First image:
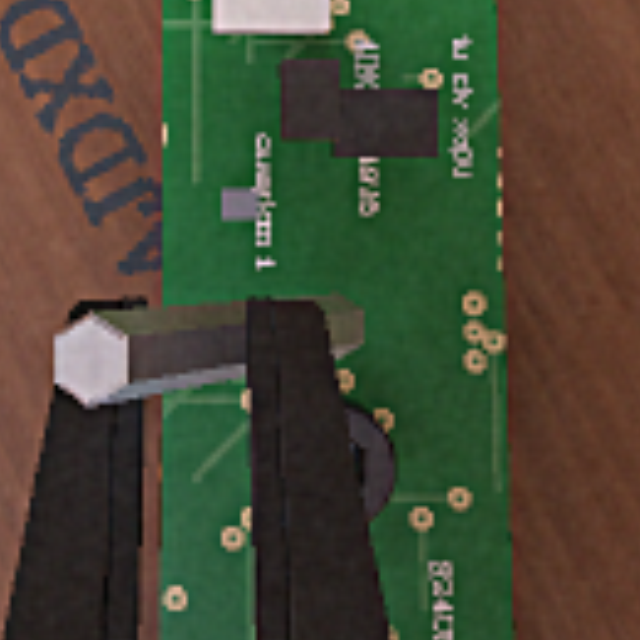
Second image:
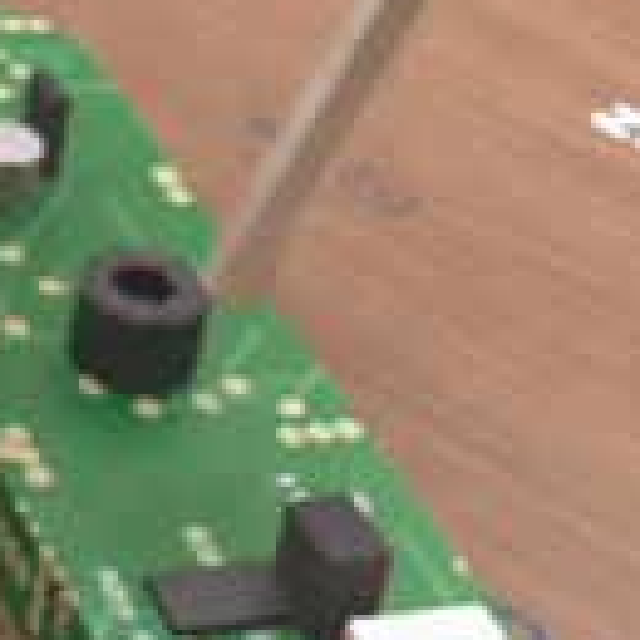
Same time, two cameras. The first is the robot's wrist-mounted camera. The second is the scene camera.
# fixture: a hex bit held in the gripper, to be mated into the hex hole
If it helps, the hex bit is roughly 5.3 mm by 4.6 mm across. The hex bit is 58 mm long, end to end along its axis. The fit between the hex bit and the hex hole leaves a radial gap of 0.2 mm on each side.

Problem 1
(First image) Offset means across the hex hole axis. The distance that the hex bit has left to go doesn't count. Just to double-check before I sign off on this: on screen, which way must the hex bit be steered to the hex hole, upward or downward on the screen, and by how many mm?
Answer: Downward, 12.5 mm

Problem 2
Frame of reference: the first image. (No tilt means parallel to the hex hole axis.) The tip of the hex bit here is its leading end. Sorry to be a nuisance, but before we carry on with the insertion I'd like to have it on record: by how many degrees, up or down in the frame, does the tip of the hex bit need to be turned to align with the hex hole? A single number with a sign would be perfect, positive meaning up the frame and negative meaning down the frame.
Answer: +2°

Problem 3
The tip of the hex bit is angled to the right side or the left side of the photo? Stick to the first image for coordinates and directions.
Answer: It is angled to the right side.
